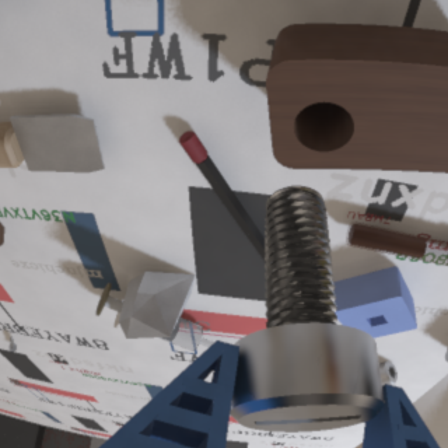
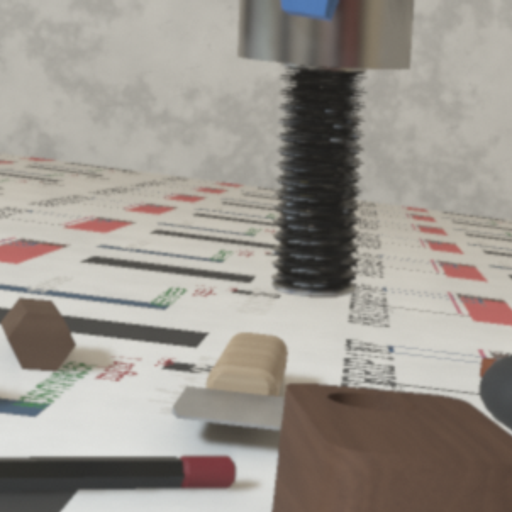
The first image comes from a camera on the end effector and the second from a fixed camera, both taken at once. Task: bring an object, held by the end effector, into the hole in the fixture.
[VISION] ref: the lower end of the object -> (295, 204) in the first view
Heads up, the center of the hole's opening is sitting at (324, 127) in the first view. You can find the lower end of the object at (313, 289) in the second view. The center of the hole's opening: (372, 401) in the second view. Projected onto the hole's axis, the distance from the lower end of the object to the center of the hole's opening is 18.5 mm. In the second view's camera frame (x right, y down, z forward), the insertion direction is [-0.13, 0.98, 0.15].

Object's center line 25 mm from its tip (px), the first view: (299, 287)
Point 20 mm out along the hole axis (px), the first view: (324, 173)
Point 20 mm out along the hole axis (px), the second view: (386, 293)
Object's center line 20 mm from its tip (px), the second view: (318, 180)
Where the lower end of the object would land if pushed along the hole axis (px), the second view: (302, 388)
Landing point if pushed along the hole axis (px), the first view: (298, 161)

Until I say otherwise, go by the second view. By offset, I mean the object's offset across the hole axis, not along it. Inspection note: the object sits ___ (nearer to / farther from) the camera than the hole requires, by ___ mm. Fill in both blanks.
Farther from, 5.2 mm

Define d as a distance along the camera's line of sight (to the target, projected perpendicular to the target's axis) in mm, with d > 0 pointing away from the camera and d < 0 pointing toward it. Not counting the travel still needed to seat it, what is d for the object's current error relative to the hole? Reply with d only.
5.2

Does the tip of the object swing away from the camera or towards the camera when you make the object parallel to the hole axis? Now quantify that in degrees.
5° towards

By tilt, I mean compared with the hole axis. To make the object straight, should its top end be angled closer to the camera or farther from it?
It should be angled farther from the camera.

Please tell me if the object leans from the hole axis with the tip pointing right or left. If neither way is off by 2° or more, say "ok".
Right

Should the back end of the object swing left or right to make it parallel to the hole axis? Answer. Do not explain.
Right

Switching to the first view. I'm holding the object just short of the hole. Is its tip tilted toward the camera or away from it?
Toward the camera.

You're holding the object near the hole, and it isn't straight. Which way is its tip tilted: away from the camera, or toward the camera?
toward
